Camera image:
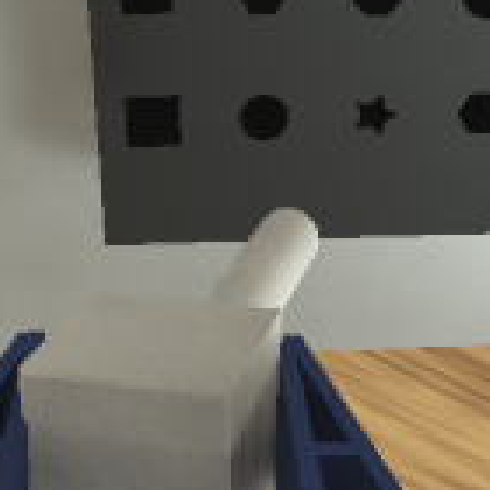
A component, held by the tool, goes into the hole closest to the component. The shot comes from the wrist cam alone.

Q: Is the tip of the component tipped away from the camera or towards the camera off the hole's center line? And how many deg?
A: 13° away
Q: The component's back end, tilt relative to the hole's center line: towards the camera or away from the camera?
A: towards
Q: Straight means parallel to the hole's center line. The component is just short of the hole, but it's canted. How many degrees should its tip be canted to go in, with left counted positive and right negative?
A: +14°
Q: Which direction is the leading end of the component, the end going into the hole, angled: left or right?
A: right
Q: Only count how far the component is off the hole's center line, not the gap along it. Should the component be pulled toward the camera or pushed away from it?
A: pushed
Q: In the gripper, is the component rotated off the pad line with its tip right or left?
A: right
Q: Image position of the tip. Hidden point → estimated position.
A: [289, 237]
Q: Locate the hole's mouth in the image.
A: [264, 117]
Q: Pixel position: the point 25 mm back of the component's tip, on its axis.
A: [252, 292]
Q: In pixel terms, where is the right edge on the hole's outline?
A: [289, 113]
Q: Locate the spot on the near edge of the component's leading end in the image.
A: [285, 208]
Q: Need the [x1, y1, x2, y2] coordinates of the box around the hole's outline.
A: [239, 94, 289, 140]
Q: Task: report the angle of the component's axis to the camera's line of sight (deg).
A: 21
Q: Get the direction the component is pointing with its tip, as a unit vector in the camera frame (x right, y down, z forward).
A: [0.30, -0.35, 0.89]
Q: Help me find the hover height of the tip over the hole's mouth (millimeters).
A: 56
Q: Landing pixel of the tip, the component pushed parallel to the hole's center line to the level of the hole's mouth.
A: [264, 99]
